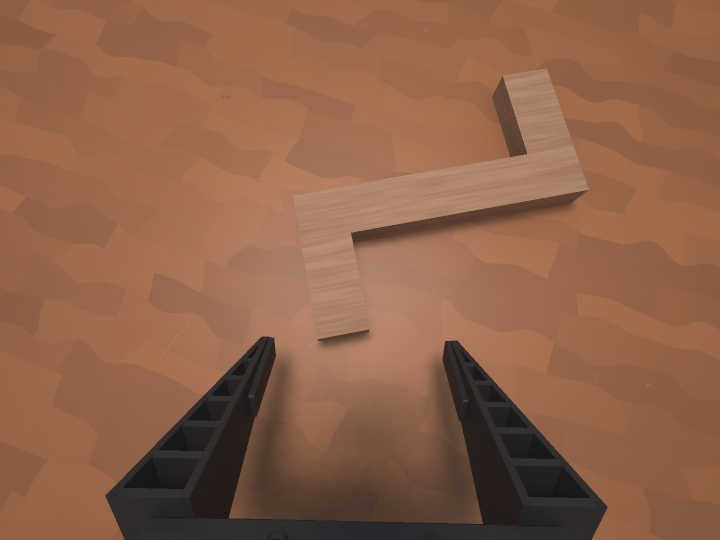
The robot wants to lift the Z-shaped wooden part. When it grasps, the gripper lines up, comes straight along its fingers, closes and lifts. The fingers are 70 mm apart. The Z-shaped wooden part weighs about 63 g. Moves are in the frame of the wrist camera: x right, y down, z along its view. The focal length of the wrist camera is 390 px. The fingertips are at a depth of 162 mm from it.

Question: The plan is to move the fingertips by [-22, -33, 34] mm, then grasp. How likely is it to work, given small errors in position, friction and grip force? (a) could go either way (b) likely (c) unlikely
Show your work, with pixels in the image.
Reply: Open fingertips: [246, 267] and [385, 270]
Their height above the table: 8 mm
Way in: clear.
The fingers overlap it by 17 mm from their tips.
Width at the pads: 27 mm
Once gripped, the pads press on it about 5° from head-on.
Weight: about 63 g
Center of mass: [438, 199]
The pads can hold that.
Answer: b

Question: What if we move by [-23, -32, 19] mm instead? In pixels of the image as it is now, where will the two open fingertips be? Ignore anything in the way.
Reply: [233, 269] and [384, 272]

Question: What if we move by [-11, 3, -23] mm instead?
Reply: [231, 366] and [427, 370]

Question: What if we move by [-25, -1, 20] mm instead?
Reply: [231, 335] and [381, 338]
